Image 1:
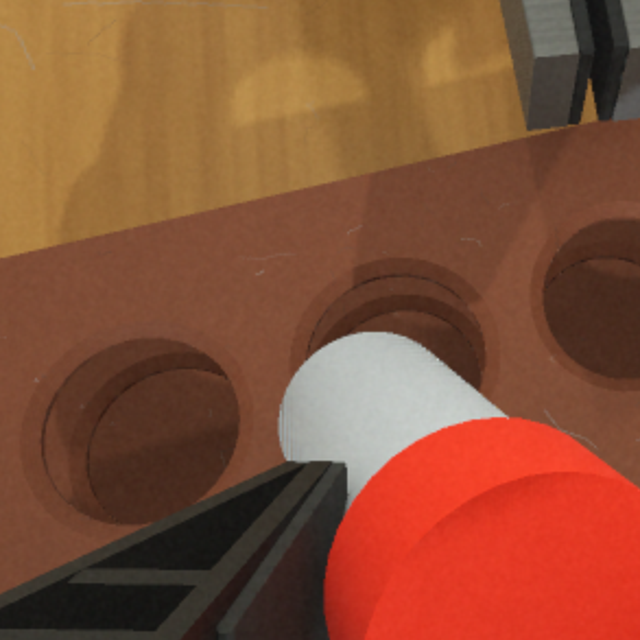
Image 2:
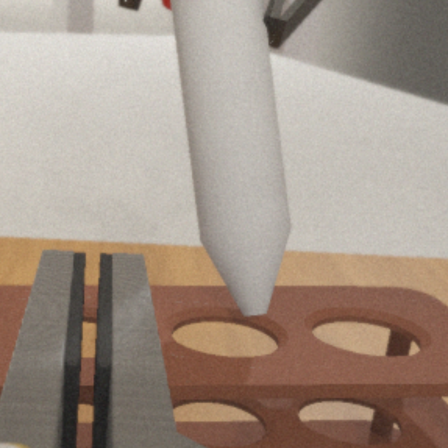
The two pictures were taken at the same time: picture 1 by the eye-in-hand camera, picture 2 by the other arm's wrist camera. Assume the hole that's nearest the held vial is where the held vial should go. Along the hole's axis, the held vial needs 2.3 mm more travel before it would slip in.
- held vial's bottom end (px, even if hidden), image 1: [345, 386]
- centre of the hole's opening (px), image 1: [396, 356]
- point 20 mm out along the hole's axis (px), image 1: [389, 320]
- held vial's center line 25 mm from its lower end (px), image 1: [384, 438]
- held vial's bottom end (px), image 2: [255, 314]
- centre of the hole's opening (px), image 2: [225, 330]
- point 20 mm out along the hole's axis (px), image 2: [237, 232]
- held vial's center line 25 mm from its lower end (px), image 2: [239, 189]
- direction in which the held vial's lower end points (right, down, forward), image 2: [0.13, 0.99, 0.02]
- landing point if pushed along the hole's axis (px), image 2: [253, 325]
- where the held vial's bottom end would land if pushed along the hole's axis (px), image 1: [347, 389]

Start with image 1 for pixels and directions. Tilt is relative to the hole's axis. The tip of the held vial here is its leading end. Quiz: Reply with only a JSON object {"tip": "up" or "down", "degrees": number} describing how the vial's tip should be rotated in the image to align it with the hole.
{"tip": "down", "degrees": 20}

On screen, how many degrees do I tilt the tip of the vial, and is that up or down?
20°, down

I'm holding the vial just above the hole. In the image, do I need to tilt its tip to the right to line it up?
Yes

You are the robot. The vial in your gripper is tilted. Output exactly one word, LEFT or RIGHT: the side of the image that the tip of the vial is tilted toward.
LEFT

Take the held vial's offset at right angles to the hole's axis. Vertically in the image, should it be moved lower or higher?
Higher

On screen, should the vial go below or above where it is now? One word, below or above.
above

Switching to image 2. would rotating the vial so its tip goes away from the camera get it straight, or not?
yes

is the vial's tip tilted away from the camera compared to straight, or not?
no
